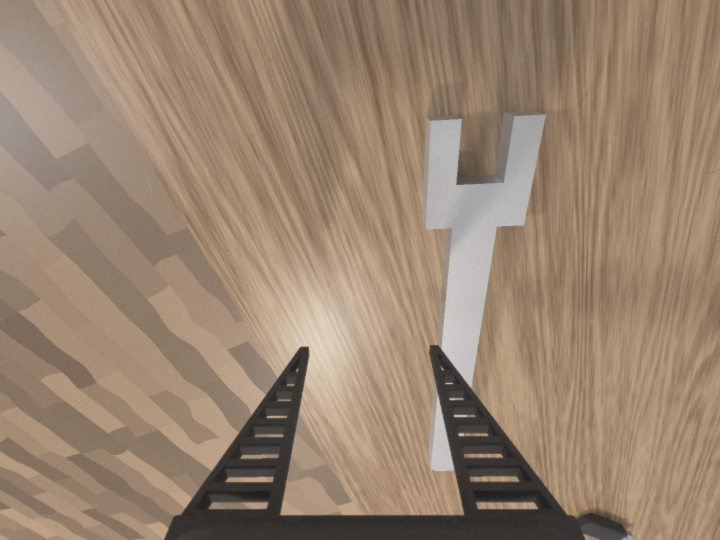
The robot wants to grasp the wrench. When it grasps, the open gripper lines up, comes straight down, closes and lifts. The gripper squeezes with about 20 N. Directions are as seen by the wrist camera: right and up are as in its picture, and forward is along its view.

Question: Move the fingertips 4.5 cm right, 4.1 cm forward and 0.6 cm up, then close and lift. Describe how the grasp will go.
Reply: It's held firmly, and lifts cleanly.
